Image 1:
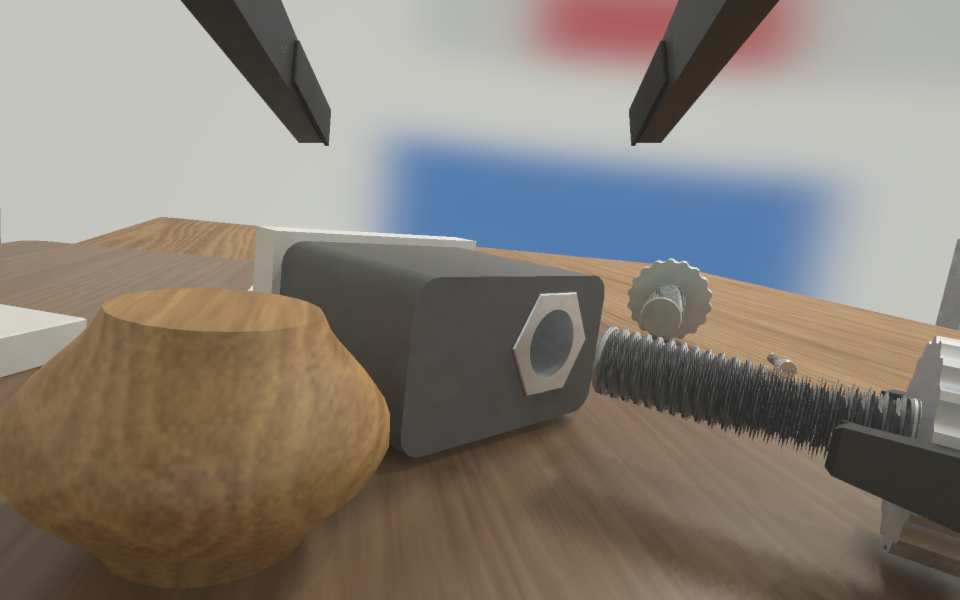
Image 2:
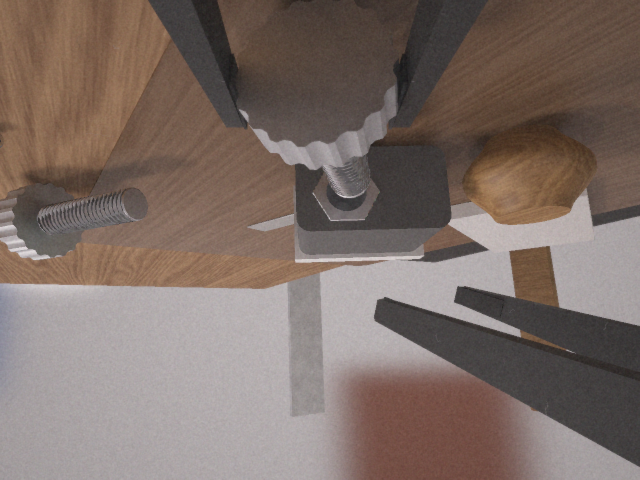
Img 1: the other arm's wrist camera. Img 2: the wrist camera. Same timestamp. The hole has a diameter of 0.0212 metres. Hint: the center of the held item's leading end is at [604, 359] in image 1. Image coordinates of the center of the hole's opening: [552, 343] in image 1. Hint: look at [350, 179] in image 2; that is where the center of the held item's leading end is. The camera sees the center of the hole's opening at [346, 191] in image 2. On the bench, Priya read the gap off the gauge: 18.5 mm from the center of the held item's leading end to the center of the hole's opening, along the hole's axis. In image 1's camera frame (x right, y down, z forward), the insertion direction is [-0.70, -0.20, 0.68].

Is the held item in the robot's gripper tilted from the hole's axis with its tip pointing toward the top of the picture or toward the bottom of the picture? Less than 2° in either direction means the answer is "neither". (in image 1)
down
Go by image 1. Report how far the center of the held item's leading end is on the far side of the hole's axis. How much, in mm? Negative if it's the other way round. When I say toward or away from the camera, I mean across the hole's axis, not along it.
-0.3
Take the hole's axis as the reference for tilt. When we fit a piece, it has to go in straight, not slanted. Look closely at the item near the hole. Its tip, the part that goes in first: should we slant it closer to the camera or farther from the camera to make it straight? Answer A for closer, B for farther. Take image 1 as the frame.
B
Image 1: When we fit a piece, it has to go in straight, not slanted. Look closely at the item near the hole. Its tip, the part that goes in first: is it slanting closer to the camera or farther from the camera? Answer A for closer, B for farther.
A
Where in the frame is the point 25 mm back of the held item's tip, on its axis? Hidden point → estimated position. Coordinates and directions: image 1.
[695, 384]
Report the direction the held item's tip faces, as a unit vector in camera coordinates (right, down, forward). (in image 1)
[-0.84, -0.21, 0.50]
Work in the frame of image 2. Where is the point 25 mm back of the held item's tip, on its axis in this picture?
[343, 158]
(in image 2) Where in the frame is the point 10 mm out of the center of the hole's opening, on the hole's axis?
[348, 185]
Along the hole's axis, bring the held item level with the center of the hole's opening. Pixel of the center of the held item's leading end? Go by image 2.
[346, 192]
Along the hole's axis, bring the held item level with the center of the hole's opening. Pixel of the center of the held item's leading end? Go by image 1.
[552, 342]
